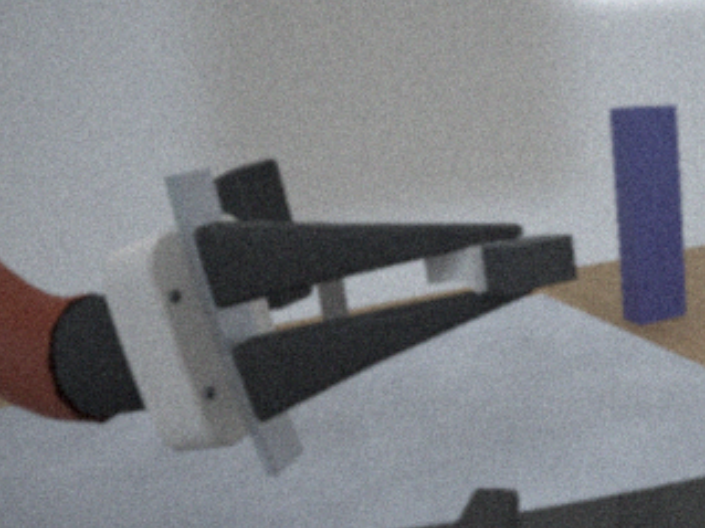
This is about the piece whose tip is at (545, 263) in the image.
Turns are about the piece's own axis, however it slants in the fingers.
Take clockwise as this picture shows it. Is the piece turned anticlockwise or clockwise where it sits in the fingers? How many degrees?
7° clockwise
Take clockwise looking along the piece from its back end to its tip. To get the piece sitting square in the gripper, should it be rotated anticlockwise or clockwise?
Clockwise
